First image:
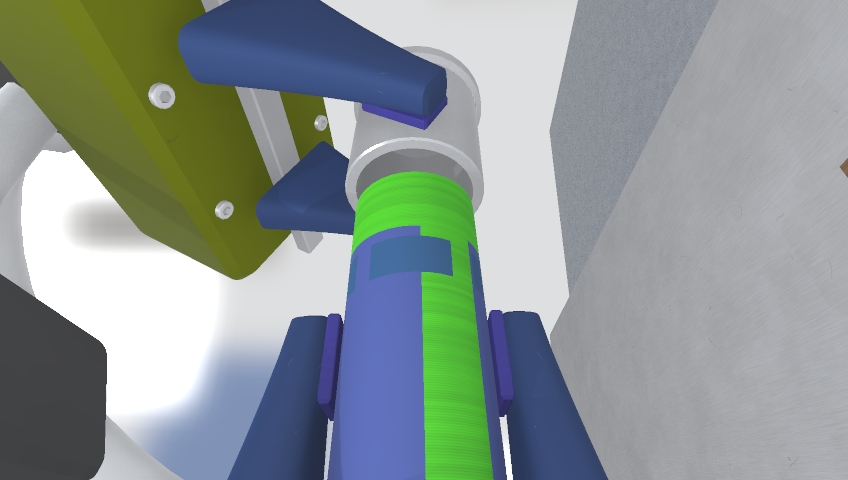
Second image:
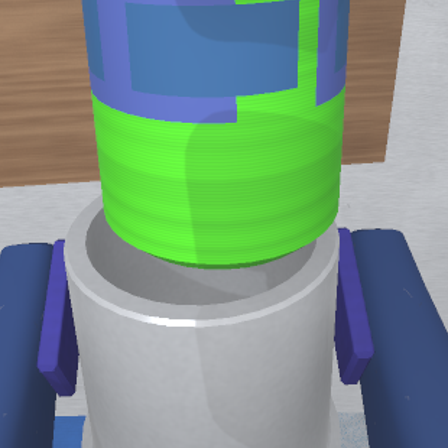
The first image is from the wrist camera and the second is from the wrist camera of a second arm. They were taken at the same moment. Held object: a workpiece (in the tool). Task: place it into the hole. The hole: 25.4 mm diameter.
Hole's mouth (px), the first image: (414, 194)
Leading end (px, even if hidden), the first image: (414, 208)
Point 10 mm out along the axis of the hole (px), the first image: (413, 229)
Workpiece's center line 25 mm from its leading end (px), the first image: (415, 309)
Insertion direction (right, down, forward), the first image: [0.01, -0.78, 0.63]
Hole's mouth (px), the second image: (201, 227)
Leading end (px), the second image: (221, 211)
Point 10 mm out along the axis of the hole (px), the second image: (197, 146)
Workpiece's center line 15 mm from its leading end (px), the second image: (217, 81)
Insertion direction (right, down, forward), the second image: [0.04, 0.92, 0.40]
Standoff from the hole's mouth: 2 mm
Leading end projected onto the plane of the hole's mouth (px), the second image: (221, 226)
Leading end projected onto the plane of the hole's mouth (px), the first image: (414, 202)

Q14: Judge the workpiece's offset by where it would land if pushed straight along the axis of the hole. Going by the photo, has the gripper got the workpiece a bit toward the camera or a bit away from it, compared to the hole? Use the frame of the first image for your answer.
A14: A bit away from the camera, 2 mm.

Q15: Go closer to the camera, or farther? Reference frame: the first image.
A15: Closer.

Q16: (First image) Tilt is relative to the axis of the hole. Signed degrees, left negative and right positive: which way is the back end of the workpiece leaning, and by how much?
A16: +2°

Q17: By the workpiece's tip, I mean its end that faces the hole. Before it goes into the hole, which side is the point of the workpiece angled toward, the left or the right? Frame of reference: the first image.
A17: It's angled toward the left.

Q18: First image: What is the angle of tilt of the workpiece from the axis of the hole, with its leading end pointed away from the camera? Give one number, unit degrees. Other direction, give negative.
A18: 0
